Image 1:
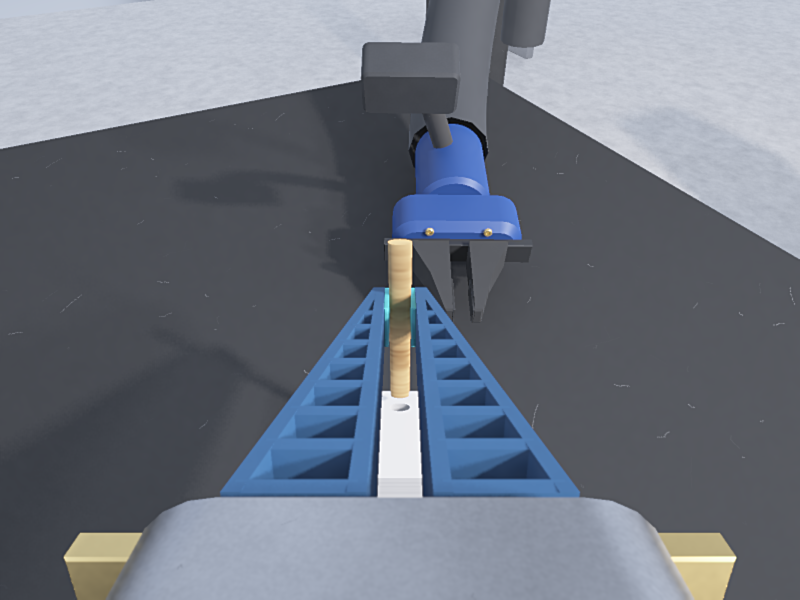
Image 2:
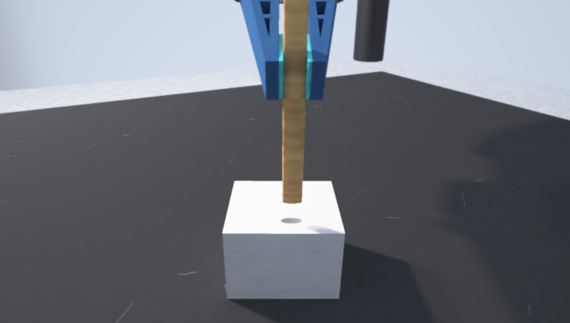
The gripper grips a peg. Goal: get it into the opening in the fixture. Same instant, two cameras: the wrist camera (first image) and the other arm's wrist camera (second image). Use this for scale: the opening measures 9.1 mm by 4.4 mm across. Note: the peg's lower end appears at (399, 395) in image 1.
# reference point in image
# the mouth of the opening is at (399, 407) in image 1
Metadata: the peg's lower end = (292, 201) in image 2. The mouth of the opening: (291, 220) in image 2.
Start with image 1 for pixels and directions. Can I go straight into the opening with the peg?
Yes. It's lined up and straight, so slide it straight in.
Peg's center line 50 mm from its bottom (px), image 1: (399, 310)
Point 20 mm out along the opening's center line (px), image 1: (399, 377)
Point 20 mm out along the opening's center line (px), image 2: (292, 176)
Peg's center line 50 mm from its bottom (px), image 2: (294, 75)
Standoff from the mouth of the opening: 8.7 mm
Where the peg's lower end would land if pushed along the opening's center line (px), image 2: (291, 220)
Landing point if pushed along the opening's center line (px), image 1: (399, 407)
